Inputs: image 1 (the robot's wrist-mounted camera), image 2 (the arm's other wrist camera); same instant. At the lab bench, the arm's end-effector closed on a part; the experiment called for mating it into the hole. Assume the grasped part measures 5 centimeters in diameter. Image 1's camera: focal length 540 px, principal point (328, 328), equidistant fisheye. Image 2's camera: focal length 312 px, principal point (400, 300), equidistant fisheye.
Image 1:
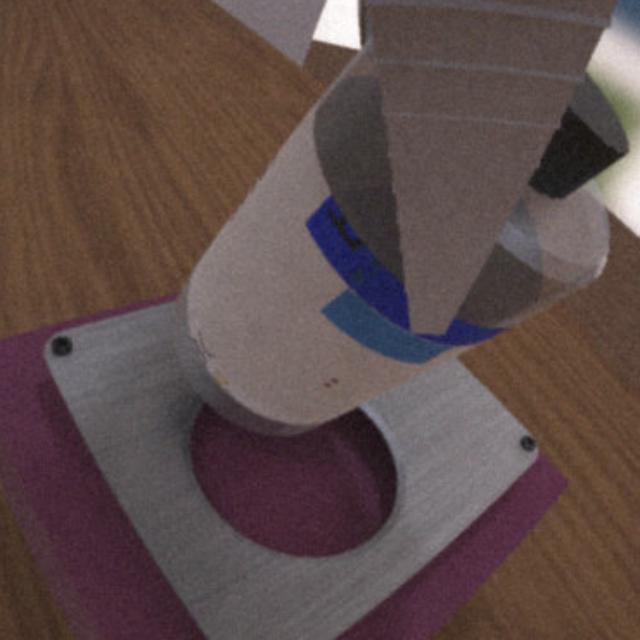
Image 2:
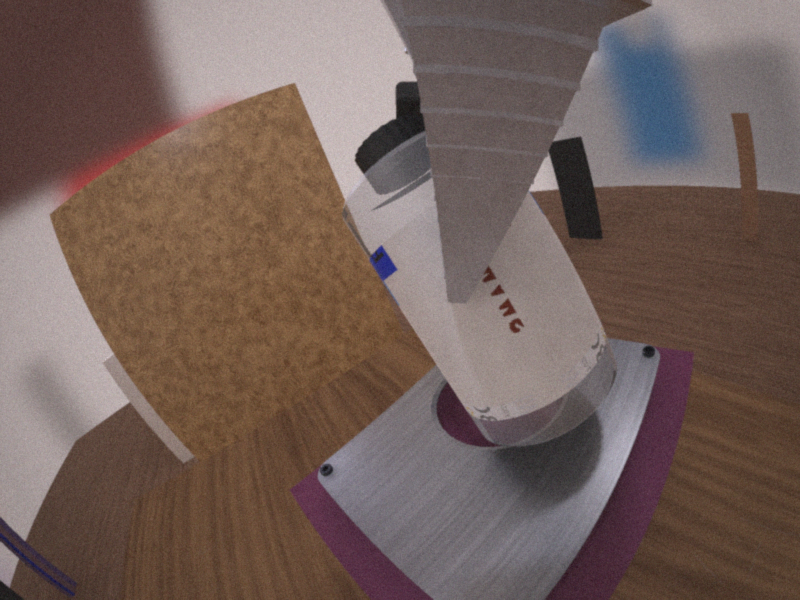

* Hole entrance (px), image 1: (299, 454)
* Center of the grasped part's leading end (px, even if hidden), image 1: (265, 340)
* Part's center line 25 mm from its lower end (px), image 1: (316, 297)
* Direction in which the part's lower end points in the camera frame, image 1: [-0.53, 0.39, 0.75]
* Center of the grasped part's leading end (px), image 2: (547, 394)
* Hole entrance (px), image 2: (498, 391)
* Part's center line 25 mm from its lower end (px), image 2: (514, 332)
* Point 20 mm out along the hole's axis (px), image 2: (488, 353)
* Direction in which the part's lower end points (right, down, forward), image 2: [0.54, 0.84, 0.04]
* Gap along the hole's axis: 12.6 mm
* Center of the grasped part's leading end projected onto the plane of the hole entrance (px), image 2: (550, 418)
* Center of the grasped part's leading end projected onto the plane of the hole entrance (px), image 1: (253, 372)
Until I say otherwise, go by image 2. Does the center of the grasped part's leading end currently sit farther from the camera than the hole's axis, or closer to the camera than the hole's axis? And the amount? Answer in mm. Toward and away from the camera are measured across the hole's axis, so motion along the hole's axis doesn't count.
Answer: 20.2 mm closer
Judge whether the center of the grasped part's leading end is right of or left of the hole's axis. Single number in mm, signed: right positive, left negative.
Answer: +17.7
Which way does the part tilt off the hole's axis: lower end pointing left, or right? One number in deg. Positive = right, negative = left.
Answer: +15.5
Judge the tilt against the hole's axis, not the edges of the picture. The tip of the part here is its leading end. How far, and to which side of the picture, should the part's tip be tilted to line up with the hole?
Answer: 15.5° to the left
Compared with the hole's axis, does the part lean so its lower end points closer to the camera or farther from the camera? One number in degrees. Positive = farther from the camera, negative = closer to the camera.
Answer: -15.4
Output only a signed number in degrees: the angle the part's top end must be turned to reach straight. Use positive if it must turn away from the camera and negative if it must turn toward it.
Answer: -15.4
